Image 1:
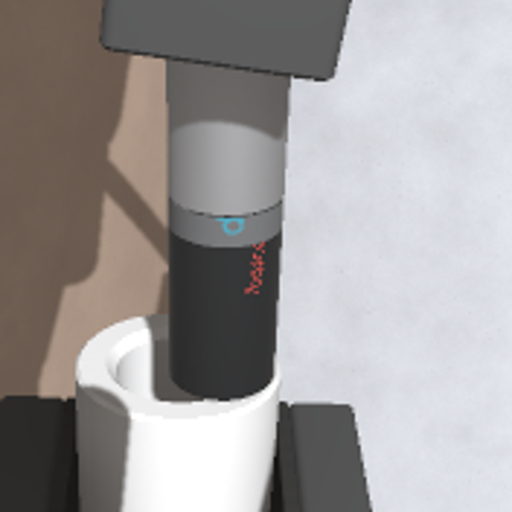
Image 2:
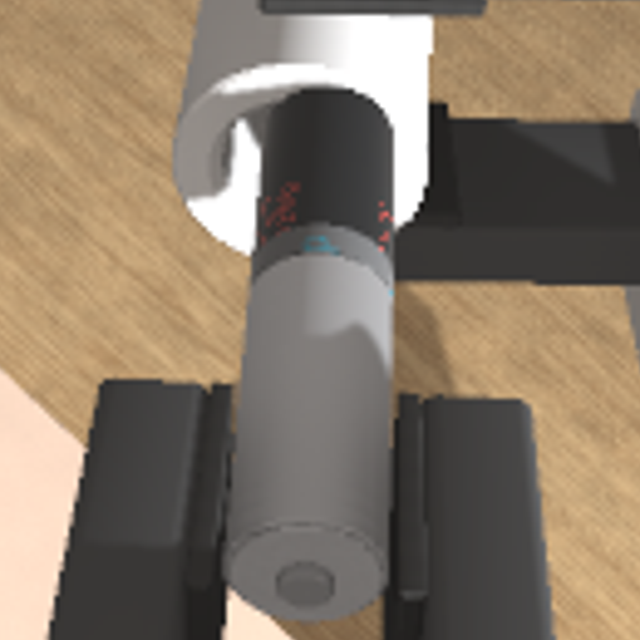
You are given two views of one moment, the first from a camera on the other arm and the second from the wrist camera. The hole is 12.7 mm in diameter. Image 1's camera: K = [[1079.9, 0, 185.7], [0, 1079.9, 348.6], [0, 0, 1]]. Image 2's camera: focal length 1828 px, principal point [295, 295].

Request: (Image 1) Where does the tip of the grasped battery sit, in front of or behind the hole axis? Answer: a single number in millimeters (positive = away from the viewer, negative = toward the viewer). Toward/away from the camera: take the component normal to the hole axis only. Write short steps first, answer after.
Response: Image 1: leading end at [221, 373], hole at [178, 362]
Image 2: leading end at [328, 134], hole at [297, 172]
Let g be the gap along the axis, d the offset away from image 1's camera, and s the offset to the right in image 1
s ≈ 4.4 mm
In image 1 it looks -1.0 mm out along the axis: 0.85 g + 0.53 d - 0.01 s = -1.0
In image 2 it looks 2.1 mm across the axis (right is positive): -1.0 d - 0.03 s = 2.1
Solving: g = 0.3 mm, d = -2.2 mm
Final answer: -2.2
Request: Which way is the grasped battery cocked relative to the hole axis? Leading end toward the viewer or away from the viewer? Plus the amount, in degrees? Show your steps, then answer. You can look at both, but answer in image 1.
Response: If it were straight, the grasped battery would be seen about 57° from end-on
It's seen about 56° from end-on
Its tail end leans 57 - 56 = 1° toward the viewer, so its leading end points away from the viewer
Final answer: Away, 1°
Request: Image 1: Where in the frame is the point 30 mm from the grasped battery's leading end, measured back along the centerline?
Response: [228, 78]
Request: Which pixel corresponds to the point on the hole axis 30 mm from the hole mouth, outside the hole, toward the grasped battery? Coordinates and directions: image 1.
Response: [185, 69]
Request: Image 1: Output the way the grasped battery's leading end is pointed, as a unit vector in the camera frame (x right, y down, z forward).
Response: [0.00, 0.84, 0.54]
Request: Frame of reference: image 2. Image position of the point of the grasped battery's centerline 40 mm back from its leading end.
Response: [308, 526]
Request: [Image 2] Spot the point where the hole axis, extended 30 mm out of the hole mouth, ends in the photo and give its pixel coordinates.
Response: [267, 441]
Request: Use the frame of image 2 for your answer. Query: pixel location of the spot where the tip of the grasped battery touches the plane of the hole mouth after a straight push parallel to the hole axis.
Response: [329, 132]
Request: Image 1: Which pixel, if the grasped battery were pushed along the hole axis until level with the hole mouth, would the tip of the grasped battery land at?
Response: [221, 375]
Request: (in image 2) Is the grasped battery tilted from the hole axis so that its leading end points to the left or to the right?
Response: Left
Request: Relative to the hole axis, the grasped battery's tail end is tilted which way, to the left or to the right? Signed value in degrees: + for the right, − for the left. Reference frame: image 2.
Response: 2
